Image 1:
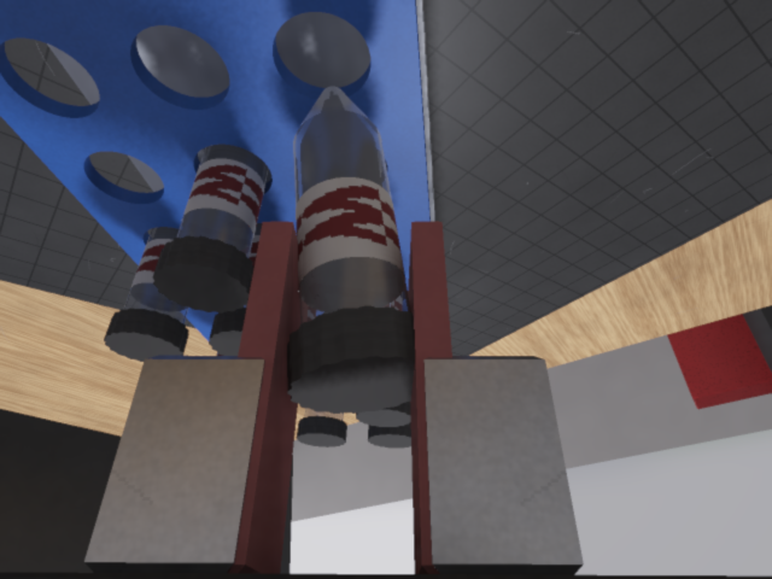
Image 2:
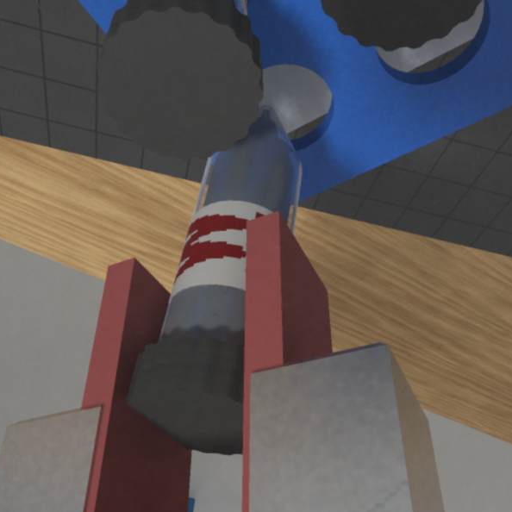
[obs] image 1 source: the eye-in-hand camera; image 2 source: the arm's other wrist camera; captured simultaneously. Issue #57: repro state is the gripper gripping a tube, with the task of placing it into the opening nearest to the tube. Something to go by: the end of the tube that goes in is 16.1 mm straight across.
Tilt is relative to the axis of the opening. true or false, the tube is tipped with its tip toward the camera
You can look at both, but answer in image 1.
false

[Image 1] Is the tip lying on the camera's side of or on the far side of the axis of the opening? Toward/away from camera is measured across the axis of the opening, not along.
Far side

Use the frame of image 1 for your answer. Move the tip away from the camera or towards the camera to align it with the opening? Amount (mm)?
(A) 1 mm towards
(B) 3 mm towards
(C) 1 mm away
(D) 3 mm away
B

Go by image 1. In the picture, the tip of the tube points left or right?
left

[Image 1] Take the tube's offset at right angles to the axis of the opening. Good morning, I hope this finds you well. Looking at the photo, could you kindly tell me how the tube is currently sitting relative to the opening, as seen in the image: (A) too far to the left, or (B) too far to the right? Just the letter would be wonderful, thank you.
B

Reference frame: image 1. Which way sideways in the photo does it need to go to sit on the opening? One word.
left

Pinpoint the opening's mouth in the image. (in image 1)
(322, 59)

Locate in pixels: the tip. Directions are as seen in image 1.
(332, 95)

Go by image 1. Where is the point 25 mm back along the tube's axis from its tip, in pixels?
(342, 189)

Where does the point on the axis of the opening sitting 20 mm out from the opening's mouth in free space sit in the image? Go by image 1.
(309, 130)

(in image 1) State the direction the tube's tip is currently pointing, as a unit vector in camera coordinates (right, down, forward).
[-0.12, -0.84, 0.52]

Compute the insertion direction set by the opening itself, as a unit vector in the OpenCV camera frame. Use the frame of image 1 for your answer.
[0.04, -0.85, 0.52]

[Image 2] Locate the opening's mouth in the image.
(283, 111)

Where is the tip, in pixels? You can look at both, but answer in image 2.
(265, 114)

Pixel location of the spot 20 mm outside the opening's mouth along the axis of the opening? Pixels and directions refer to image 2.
(288, 179)

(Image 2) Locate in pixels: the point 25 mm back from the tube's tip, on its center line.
(245, 214)

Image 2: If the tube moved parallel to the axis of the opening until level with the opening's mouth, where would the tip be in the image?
(265, 98)

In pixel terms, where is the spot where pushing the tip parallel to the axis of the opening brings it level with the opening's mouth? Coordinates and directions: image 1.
(334, 78)

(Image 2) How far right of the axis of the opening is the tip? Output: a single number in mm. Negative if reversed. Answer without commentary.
-3
